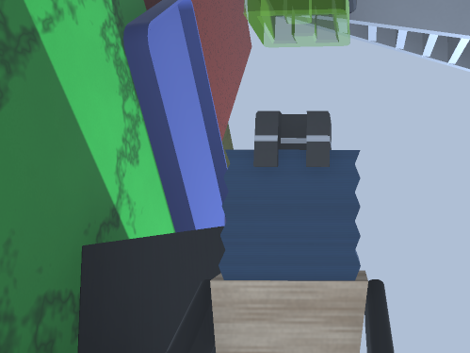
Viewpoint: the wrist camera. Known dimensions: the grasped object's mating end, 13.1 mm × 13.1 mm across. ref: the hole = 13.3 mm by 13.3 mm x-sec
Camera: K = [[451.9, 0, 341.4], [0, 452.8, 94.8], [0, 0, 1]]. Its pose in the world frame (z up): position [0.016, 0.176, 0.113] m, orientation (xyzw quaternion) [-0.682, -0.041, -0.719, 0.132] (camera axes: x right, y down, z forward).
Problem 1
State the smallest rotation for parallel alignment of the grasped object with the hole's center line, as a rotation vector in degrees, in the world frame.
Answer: [0, 0, -3]

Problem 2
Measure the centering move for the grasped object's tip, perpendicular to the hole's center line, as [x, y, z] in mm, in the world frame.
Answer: [-0.8, -0.1, 0.5]

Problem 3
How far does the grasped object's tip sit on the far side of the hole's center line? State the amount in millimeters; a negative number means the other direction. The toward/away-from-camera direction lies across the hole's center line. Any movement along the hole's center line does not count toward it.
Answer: 1

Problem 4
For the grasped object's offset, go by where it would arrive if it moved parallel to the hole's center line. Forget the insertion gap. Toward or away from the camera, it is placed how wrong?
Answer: Too far away from the camera

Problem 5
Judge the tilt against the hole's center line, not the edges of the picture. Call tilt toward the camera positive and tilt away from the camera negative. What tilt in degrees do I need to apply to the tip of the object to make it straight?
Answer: -3°

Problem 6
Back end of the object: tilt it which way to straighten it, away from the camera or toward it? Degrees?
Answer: Toward the camera, 3°

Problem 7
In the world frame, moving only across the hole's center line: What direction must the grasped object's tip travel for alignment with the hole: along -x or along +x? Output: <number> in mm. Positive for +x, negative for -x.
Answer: -1

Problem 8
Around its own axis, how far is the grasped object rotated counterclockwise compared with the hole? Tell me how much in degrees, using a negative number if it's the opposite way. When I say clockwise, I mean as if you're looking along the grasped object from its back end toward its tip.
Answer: -3

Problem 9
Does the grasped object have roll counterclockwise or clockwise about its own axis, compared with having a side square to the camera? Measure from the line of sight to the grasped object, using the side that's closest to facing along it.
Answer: Counterclockwise
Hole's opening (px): [301, 30]
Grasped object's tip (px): [296, 116]
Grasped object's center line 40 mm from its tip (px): [290, 345]
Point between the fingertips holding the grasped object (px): [293, 299]
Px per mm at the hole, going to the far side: 1.9
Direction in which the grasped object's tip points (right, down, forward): [0.00, -0.98, 0.20]
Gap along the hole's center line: 17 mm
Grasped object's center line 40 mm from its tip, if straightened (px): [291, 348]
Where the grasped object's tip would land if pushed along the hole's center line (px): [298, 31]
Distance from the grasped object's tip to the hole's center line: 1 mm
